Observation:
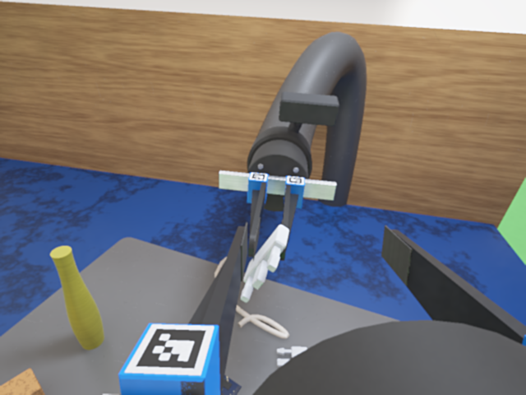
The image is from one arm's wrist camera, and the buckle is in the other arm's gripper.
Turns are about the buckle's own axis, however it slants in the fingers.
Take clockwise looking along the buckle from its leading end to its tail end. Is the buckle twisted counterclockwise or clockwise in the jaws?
clockwise
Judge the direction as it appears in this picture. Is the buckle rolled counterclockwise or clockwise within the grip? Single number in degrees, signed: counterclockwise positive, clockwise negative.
-27.7
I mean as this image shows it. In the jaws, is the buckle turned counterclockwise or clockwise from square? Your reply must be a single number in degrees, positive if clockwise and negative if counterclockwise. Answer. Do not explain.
27.7
